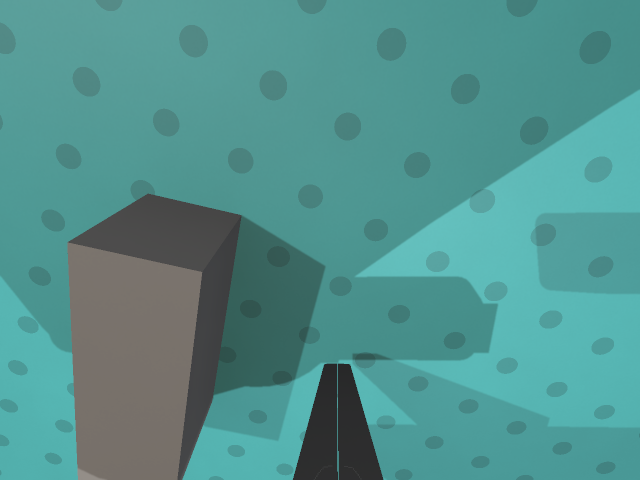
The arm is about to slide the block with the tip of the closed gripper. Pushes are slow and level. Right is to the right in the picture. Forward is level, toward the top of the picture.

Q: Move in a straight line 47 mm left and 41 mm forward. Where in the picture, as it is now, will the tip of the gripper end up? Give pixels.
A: (193, 266)

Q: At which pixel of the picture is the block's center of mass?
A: (161, 345)

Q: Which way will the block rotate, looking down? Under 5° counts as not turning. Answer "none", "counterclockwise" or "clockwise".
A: counterclockwise
